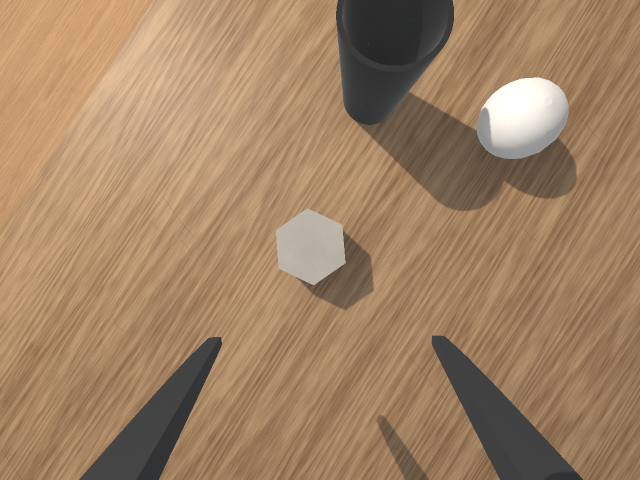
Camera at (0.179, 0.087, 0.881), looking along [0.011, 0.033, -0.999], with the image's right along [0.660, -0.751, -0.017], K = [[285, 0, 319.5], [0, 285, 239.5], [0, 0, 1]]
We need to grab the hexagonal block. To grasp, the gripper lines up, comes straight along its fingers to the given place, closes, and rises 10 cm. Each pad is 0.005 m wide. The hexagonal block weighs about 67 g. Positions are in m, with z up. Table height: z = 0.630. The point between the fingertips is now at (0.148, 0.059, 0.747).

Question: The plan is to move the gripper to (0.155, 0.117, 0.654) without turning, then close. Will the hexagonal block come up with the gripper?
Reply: No.
